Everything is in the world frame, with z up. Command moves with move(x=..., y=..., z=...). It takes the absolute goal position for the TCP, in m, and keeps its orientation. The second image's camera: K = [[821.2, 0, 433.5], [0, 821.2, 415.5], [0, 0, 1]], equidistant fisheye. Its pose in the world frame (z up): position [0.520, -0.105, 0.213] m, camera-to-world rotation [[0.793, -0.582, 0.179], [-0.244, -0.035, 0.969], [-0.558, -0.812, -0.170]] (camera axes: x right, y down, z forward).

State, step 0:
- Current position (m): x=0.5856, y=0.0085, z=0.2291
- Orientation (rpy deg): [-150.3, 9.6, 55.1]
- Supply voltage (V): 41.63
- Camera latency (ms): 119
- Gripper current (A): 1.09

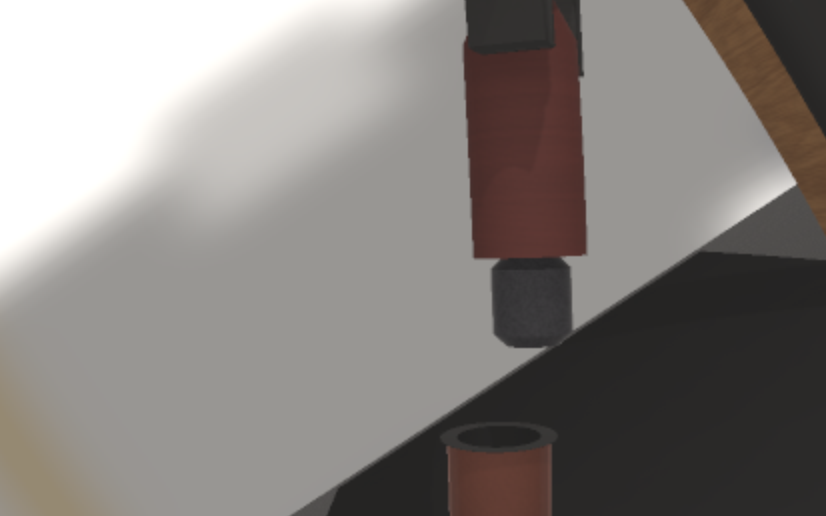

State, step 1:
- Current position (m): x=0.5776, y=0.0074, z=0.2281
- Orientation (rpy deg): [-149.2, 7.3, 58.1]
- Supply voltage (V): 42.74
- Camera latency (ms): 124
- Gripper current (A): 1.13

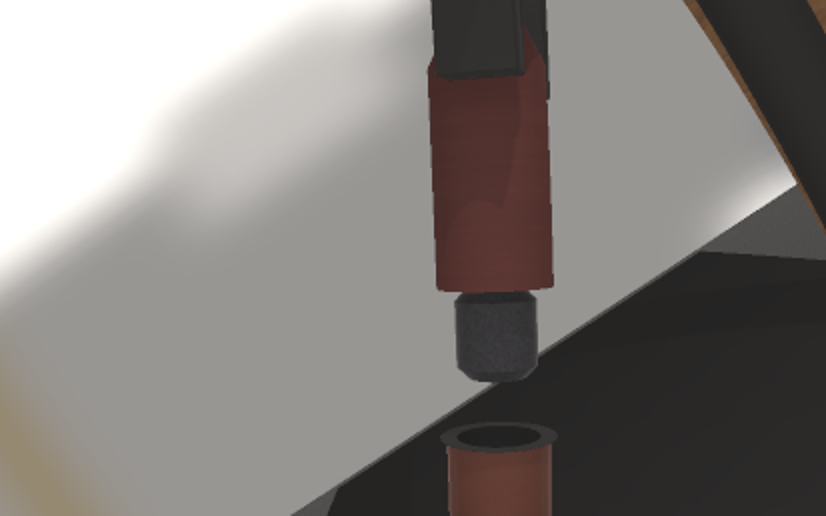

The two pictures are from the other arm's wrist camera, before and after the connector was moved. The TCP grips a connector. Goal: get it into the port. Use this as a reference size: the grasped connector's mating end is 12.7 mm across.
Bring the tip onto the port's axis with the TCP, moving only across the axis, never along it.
move(x=0.5776, y=0.0073, z=0.2281)
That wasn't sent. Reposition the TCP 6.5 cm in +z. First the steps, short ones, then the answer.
Now at x=0.5776, y=0.0074, z=0.2281
Move by x=0.0000, y=0.0000, z=0.0650
x: 0.5776 + 0.0000 = 0.5776
y: 0.0074 + 0.0000 = 0.0074
z: 0.2281 + 0.0650 = 0.2931
So: move(x=0.5776, y=0.0074, z=0.2931)
